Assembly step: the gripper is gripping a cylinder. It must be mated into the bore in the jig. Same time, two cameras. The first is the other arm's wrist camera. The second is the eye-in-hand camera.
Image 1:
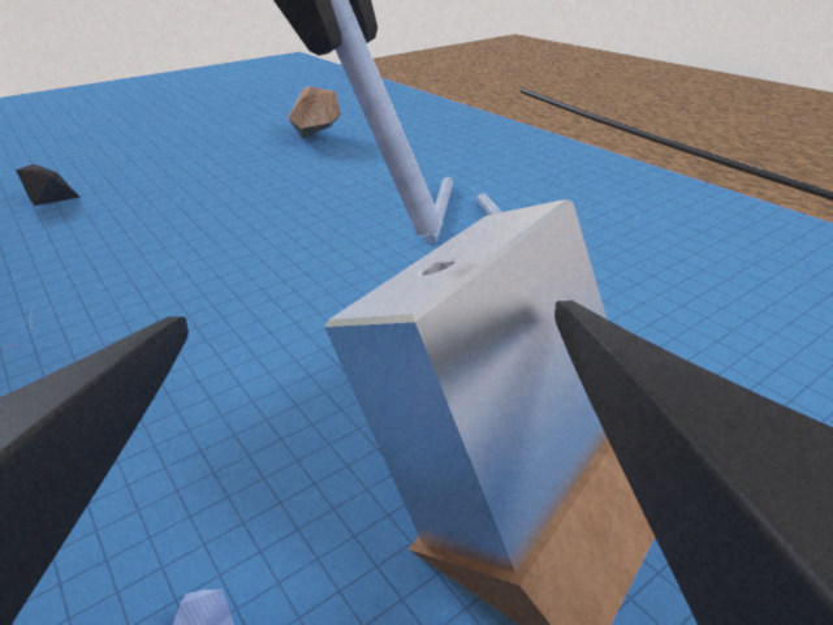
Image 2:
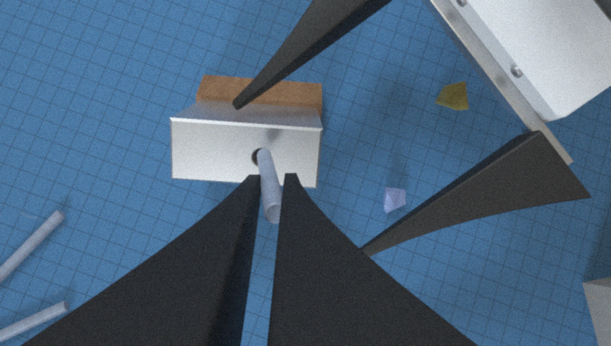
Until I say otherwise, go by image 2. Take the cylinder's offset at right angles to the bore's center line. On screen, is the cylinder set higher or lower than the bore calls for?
higher

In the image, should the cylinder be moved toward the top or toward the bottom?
Bottom

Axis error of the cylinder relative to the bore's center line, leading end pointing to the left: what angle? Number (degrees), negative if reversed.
7

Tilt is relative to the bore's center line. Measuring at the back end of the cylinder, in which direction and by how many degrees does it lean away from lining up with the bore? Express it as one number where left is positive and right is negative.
-7°

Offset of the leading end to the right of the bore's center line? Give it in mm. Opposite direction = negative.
1.8

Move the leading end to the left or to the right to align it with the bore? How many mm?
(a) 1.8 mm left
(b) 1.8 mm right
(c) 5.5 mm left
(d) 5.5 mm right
a

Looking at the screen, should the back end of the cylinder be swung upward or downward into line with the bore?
downward

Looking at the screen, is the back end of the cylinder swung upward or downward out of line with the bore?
upward
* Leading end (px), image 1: (430, 231)
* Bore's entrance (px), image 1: (437, 267)
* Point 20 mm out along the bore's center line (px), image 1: (403, 176)
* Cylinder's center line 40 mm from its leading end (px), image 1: (343, 29)
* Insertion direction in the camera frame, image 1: [0.35, 0.89, 0.29]
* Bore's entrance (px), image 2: (261, 157)
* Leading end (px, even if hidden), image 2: (264, 155)
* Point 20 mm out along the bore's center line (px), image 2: (256, 171)
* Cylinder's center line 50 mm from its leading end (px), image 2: (272, 194)
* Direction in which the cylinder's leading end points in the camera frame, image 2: [-0.14, -0.26, 0.96]
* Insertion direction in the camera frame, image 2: [-0.02, -0.30, 0.95]
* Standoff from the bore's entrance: 8.3 mm
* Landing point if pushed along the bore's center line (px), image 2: (265, 150)
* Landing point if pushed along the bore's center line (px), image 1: (444, 268)

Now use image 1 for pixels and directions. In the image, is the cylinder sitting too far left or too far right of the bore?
Right

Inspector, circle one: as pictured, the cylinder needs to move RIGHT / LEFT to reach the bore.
Left
